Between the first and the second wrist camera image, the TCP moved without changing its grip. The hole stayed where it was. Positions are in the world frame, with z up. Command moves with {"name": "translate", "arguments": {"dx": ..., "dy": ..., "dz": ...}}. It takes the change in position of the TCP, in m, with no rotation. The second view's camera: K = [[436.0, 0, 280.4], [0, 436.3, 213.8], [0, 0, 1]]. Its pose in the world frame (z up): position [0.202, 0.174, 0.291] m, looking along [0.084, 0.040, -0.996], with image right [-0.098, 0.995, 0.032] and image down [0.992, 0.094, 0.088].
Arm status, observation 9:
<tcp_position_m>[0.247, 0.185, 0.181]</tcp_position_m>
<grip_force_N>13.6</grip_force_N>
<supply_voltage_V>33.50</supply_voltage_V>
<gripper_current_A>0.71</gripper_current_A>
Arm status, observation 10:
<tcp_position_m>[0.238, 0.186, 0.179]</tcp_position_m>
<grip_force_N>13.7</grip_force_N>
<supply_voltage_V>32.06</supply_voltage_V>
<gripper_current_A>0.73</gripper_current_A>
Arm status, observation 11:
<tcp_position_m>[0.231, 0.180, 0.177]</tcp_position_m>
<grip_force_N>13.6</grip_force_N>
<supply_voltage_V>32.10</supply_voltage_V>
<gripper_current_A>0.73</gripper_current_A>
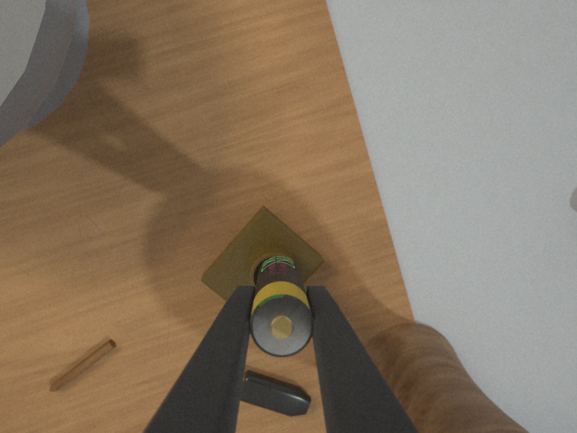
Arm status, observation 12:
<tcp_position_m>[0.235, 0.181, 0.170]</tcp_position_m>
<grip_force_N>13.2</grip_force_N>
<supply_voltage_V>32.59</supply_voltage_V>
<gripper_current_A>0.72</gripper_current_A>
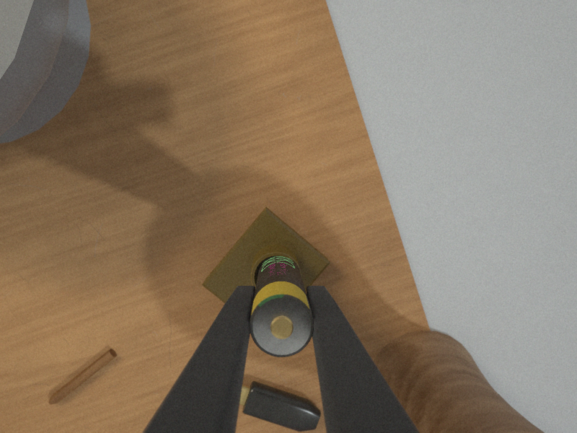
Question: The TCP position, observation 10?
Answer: [0.238, 0.186, 0.179]
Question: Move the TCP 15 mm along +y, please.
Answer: {"name": "translate", "arguments": {"dx": 0.000, "dy": 0.015, "dz": 0.000}}
